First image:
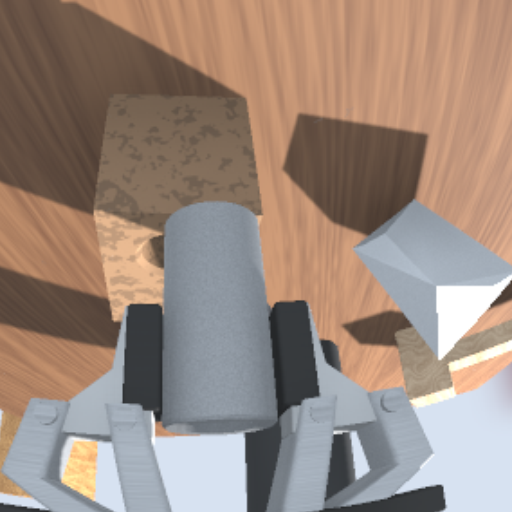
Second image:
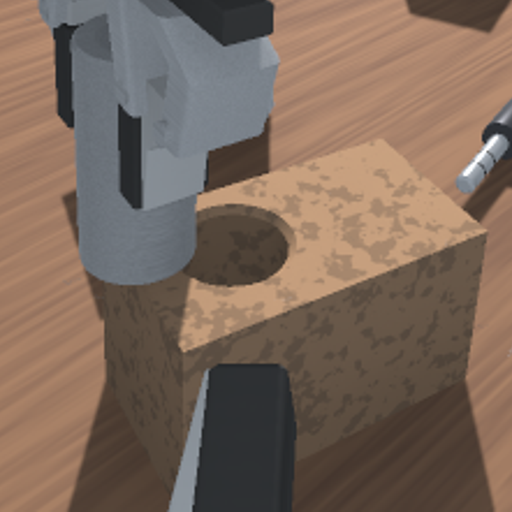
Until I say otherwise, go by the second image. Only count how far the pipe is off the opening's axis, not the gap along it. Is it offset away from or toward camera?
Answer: Toward

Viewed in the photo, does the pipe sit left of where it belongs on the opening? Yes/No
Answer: Yes
